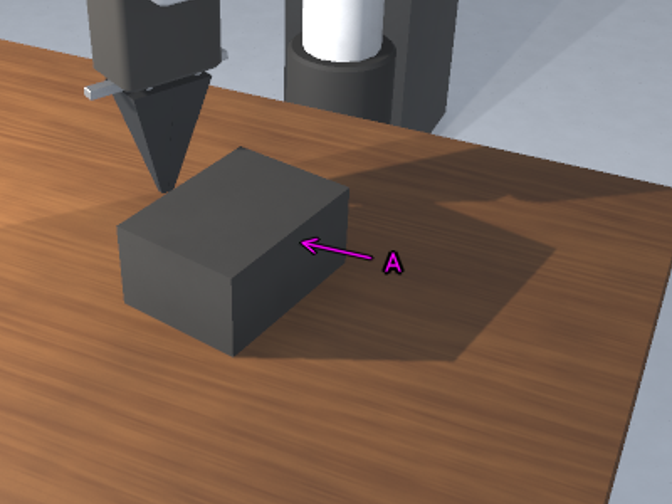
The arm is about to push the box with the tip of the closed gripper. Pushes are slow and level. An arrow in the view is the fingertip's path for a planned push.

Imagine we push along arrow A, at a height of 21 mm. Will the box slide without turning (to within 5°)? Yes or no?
No
